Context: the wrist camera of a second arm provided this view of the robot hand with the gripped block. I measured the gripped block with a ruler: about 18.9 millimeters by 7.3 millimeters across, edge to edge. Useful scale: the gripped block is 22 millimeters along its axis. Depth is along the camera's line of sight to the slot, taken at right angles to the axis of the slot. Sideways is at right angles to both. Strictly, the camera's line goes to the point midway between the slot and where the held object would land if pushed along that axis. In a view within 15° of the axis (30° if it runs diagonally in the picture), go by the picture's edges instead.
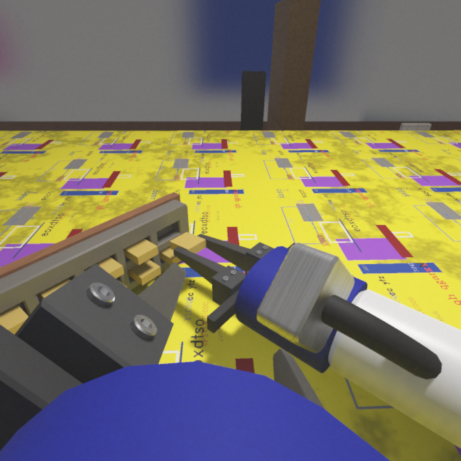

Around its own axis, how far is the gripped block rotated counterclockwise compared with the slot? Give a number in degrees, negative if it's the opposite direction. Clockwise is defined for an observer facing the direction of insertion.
-1
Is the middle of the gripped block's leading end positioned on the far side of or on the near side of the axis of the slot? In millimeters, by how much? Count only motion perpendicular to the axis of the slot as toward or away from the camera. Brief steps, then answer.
Leading end at [178, 240], slot at [169, 232]
Gap along the axis ≈ 14.6 mm
Pushed straight in, it lands at [167, 234]
Its miss has a component of 1.2 px to the near side
Scale that way ≈ 0.79 px/mm
Offset = 1.2 / 0.79 = 1.5 mm
Answer: 1.5 mm to the near side
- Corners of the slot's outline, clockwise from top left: [157, 232], [178, 221], [180, 233], [158, 244]
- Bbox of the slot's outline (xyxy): [157, 221, 180, 244]
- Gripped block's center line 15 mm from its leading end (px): [191, 245]
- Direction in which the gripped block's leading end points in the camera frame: [-0.76, -0.27, 0.59]
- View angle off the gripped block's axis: 46 deg
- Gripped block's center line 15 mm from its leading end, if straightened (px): [191, 247]
